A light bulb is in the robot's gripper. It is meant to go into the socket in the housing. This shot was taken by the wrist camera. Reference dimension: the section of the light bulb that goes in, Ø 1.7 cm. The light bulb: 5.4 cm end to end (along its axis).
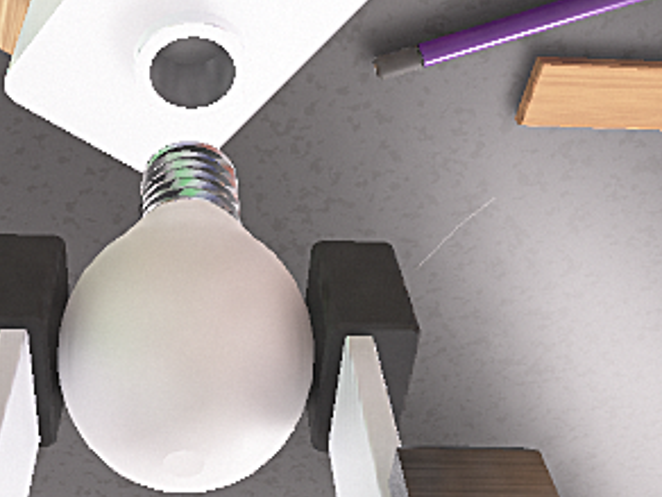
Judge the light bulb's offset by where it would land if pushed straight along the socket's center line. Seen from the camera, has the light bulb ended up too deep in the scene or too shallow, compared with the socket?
Too deep
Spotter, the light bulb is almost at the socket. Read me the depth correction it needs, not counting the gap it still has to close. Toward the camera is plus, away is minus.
+3.8 mm
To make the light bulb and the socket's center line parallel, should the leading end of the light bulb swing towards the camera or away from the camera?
Towards
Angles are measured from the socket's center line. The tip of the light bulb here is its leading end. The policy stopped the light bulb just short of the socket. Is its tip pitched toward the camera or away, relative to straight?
Its tip is pitched away from the camera.
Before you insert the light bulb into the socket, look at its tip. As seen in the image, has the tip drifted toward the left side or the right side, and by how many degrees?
The right side, 2 degrees
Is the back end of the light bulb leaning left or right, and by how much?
Left, 2°
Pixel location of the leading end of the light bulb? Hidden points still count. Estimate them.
(190, 177)
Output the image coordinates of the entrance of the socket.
(192, 73)
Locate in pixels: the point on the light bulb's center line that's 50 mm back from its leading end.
(184, 433)
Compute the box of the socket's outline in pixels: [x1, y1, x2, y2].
[149, 36, 235, 108]
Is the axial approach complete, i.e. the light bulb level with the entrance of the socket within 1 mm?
No
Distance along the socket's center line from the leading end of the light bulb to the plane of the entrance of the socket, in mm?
27.2 mm
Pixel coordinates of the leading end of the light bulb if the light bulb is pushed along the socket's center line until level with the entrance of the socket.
(187, 89)
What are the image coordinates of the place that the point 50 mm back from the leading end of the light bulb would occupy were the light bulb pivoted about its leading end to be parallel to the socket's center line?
(199, 455)
